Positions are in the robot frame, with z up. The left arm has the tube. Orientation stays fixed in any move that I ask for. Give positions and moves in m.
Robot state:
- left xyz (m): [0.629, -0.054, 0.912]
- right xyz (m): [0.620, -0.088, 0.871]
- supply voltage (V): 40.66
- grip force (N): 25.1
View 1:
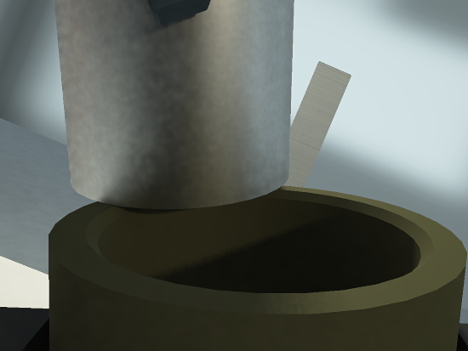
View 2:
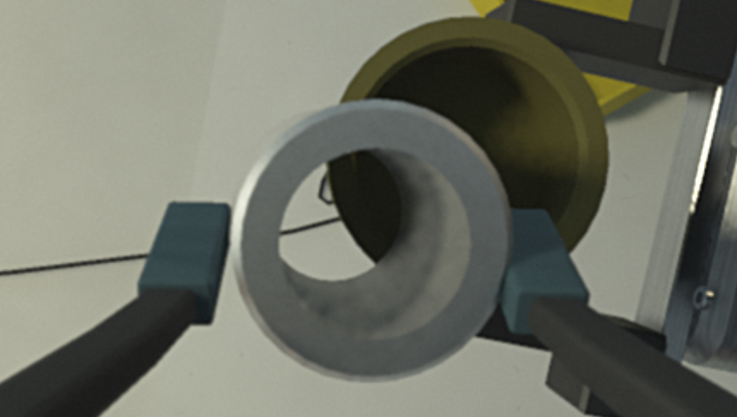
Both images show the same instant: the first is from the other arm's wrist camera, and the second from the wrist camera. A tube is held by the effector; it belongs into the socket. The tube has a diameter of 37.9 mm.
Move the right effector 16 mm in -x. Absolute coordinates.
[0.604, -0.088, 0.871]
